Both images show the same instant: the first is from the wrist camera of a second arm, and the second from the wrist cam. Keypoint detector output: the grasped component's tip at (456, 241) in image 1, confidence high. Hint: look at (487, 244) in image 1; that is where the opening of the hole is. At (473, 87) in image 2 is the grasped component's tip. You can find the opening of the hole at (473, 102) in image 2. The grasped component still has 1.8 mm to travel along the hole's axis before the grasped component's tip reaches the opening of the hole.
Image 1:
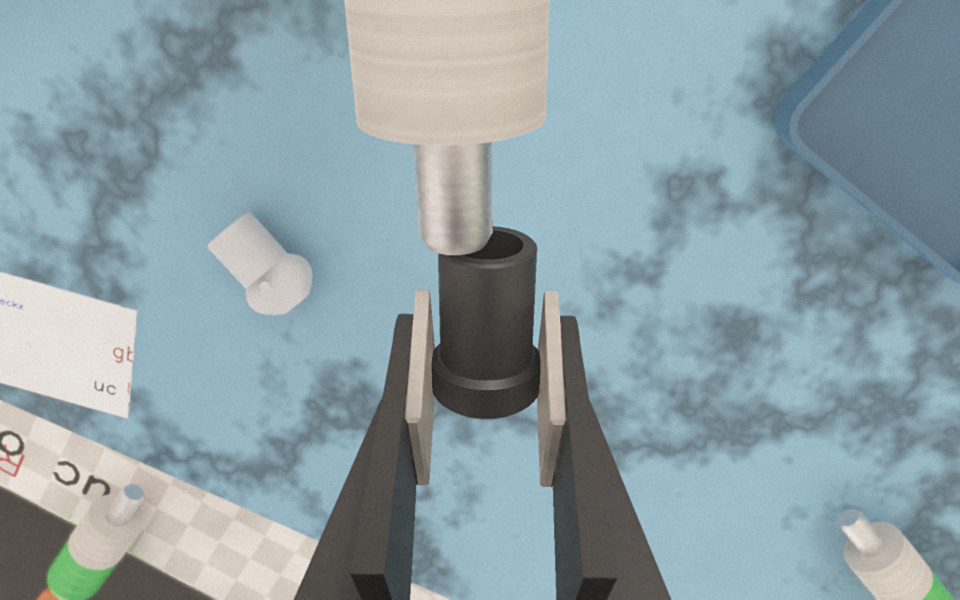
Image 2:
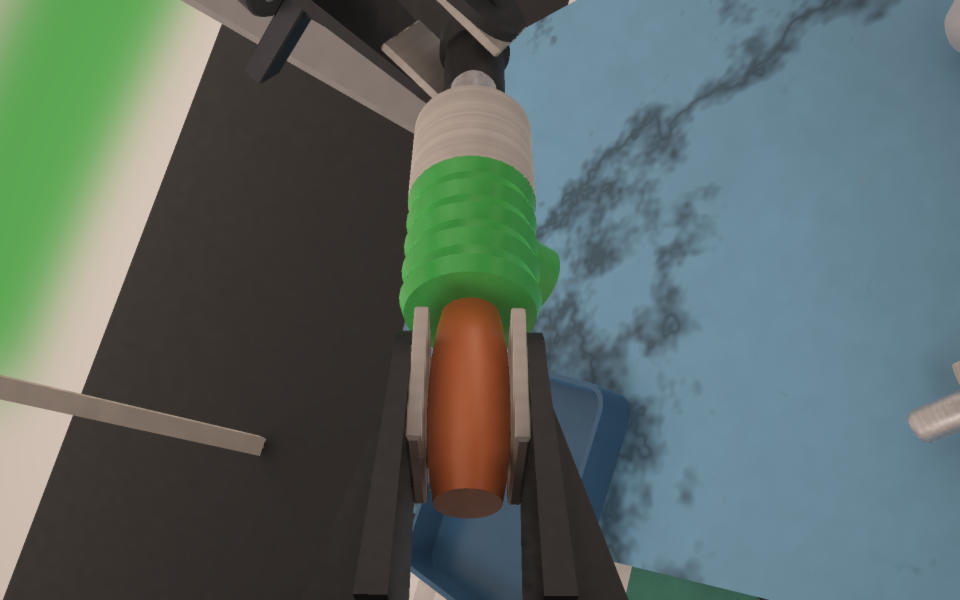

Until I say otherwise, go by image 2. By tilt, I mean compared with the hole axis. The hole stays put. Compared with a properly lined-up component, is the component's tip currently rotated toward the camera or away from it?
The tip is rotated 2° away from the camera.
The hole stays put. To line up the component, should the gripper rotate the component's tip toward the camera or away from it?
Rotate the tip 2° toward the camera.
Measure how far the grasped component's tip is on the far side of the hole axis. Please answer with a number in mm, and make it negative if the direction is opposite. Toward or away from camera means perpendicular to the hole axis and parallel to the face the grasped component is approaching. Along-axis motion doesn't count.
-5.5
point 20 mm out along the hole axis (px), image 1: (489, 107)
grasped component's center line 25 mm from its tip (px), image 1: (449, 59)
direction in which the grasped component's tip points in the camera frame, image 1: [0.02, 0.87, 0.49]
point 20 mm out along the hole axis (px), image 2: (473, 159)
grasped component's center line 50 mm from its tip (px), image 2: (471, 244)
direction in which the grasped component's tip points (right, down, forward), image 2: [0.00, -0.76, 0.65]
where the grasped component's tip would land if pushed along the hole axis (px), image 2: (473, 82)
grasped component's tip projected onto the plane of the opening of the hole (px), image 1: (456, 253)
